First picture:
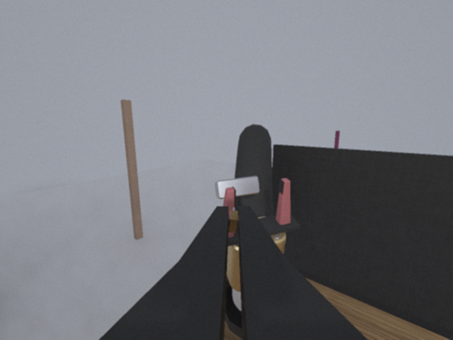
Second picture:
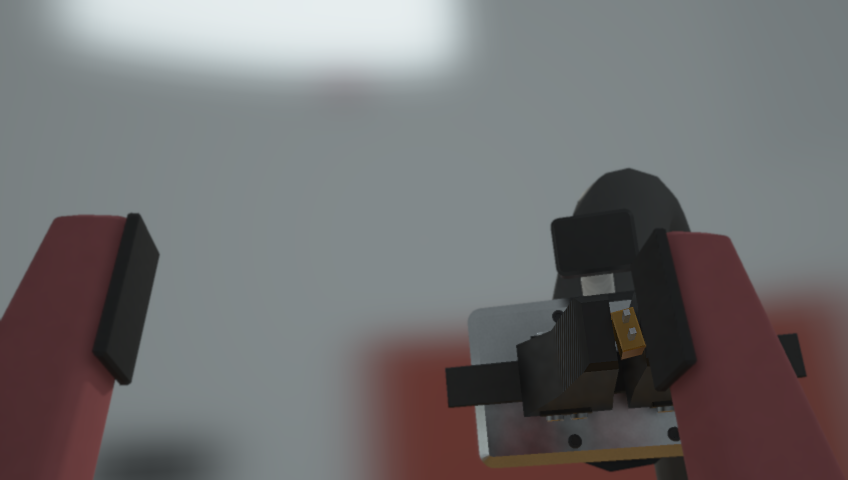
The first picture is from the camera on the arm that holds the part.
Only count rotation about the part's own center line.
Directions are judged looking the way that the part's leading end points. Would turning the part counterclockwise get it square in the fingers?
yes

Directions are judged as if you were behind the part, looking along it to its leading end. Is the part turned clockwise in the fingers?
yes

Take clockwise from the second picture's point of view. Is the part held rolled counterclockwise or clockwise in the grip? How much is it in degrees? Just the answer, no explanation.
counterclockwise, 9°

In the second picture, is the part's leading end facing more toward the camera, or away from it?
toward

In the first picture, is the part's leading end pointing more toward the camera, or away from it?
away
